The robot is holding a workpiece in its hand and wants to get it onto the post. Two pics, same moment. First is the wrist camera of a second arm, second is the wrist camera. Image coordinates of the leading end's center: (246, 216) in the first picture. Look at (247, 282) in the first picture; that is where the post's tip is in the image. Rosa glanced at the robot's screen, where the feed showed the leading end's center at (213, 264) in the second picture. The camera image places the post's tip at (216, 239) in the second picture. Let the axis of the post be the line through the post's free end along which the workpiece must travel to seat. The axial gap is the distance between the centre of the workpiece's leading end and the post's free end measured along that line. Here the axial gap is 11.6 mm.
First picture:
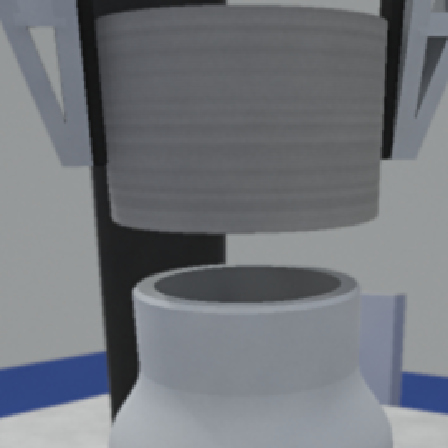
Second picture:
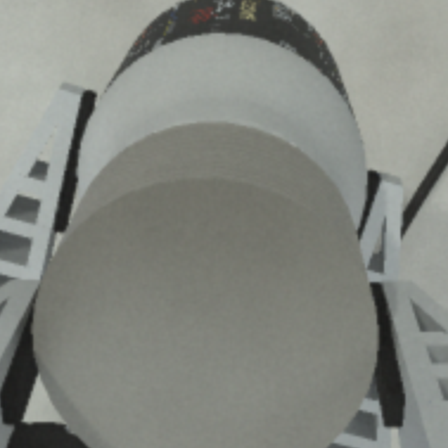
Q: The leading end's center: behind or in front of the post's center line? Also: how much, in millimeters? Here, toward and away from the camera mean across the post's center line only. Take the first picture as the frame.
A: 0 mm
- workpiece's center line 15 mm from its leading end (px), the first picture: (243, 122)
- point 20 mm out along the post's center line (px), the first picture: (244, 165)
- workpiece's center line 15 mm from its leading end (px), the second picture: (209, 303)
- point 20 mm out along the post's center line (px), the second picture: (211, 285)
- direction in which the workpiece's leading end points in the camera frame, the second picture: [0.02, -0.42, 0.91]
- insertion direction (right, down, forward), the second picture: [0.02, -0.42, 0.91]
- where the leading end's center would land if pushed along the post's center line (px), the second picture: (216, 239)
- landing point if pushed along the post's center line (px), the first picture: (247, 282)

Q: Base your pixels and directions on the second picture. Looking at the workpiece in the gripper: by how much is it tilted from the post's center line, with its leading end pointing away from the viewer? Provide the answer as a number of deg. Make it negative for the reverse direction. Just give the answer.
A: 0.0
